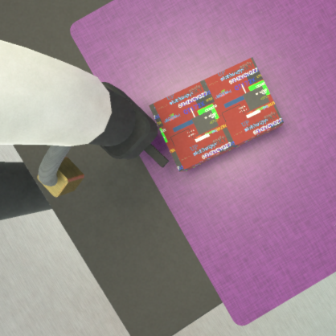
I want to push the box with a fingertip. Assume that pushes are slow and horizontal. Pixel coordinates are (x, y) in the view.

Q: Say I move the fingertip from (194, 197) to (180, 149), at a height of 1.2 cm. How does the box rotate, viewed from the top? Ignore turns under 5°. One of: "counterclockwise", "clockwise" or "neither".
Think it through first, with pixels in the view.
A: In the view, it goes mostly up.
The center of mass is at (217, 116).
The push's line passes left of the center of mass.
Pushing up, left of the center of mass, turns it clockwise.
Answer: clockwise
